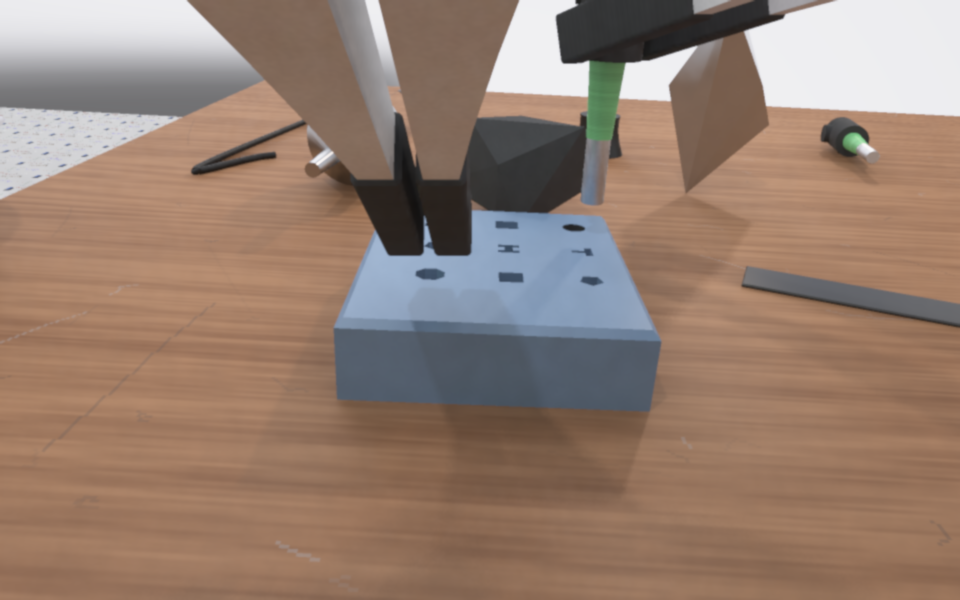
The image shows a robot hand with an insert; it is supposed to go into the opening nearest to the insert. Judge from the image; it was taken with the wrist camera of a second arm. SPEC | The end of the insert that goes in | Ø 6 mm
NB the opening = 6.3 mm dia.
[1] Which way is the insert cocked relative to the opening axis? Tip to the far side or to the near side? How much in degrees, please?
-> 0°
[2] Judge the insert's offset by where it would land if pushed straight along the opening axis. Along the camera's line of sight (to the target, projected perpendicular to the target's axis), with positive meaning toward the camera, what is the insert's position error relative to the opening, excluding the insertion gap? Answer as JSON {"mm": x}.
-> {"mm": 4.2}
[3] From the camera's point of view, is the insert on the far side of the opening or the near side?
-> The near side
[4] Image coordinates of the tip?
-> (591, 202)
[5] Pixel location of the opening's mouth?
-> (573, 227)
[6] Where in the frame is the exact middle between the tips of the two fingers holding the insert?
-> (605, 38)
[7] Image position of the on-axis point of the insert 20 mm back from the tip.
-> (600, 124)
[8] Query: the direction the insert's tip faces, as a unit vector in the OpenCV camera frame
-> [-0.05, 0.91, 0.42]
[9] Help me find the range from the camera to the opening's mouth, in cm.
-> 19.9 cm
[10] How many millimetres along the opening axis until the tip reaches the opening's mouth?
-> 8.9 mm
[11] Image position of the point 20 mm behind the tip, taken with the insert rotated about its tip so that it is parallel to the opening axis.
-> (600, 124)
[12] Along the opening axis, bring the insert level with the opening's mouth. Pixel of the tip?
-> (588, 234)
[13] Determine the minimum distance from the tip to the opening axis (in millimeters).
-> 5.8
